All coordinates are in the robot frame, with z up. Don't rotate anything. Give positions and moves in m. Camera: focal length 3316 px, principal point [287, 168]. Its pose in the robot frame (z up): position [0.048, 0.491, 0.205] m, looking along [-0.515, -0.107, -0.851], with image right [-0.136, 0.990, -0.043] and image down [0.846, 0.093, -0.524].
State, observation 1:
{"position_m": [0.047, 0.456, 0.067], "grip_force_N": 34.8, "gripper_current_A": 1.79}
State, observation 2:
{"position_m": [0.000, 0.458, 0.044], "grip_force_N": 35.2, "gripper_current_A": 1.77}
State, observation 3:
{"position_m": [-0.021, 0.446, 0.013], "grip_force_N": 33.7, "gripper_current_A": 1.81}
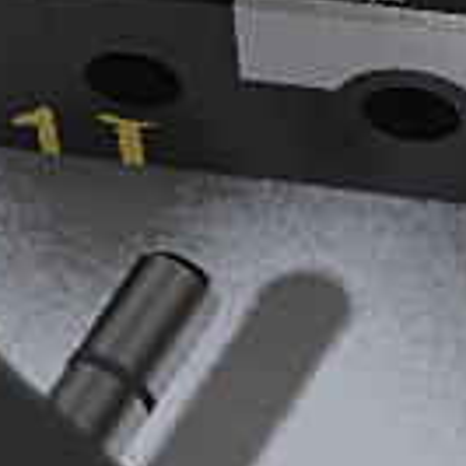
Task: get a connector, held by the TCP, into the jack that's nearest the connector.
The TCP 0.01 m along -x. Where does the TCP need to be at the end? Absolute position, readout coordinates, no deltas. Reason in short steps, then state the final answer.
Now at [-0.021, 0.446, 0.013]
Move by [-0.010, 0.000, 0.000]
x: -0.021 - 0.010 = -0.031
y: 0.446 + 0.000 = 0.446
z: 0.013 + 0.000 = 0.013
So: [-0.031, 0.446, 0.013]
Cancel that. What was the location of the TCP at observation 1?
[0.047, 0.456, 0.067]
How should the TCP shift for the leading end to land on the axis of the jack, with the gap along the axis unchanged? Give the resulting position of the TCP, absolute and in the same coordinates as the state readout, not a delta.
[-0.021, 0.440, 0.013]
